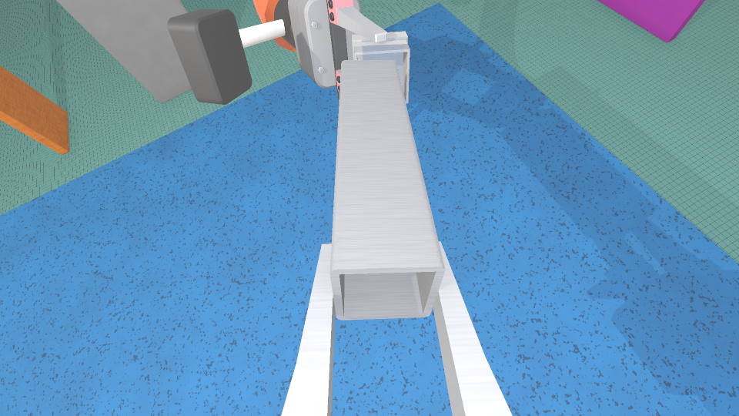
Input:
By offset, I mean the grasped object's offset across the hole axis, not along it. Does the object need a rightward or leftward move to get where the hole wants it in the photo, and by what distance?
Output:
Rightward, 9.0 mm
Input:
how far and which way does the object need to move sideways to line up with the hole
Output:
9.0 mm right
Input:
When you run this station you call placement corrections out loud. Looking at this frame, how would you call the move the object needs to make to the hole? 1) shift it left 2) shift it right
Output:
2
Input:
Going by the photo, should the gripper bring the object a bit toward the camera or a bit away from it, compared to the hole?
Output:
A bit away from the camera, 4.7 mm.
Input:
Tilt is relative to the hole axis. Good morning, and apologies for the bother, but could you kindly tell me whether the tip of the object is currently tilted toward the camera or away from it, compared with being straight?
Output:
Toward
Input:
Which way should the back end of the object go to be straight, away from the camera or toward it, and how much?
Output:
Toward the camera, 5 degrees.
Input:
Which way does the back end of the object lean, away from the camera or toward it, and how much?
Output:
Away from the camera, 5 degrees.
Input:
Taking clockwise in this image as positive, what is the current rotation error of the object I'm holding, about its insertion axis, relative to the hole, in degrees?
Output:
+3°
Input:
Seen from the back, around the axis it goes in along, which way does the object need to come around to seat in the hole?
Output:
Counterclockwise
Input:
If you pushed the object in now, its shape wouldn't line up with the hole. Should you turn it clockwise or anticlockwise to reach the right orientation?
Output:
Turn it anticlockwise.
